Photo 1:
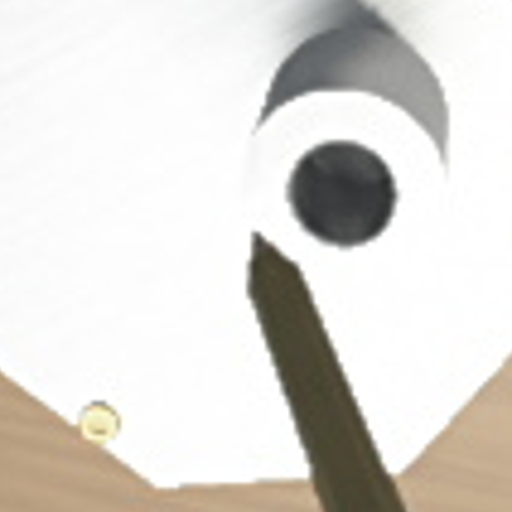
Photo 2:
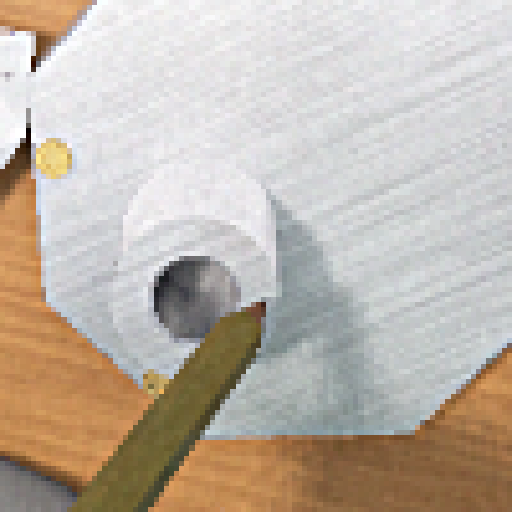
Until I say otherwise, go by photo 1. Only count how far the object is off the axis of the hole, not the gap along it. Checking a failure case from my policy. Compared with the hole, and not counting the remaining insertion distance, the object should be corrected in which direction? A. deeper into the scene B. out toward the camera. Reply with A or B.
B
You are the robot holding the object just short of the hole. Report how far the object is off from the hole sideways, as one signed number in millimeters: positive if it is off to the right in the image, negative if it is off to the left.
-10.3 mm
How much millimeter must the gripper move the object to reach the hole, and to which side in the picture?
10.3 mm to the right
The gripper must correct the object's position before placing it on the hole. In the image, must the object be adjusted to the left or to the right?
To the right
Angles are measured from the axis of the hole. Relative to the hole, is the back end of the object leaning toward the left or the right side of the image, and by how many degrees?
Toward the right side, 12 degrees
